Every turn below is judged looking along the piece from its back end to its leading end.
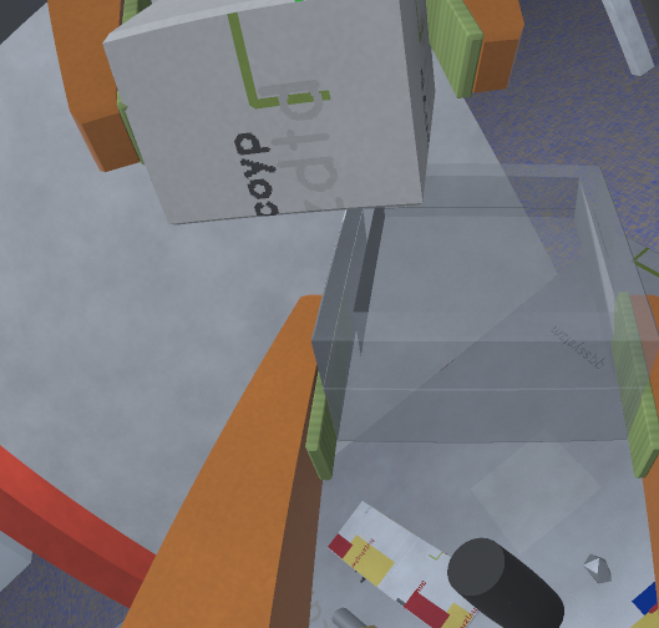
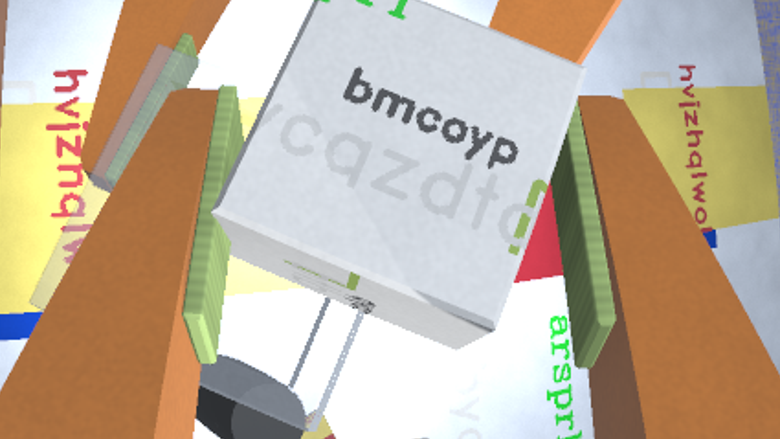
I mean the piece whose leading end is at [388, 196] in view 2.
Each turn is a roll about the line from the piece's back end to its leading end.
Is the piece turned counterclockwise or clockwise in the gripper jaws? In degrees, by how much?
21° clockwise
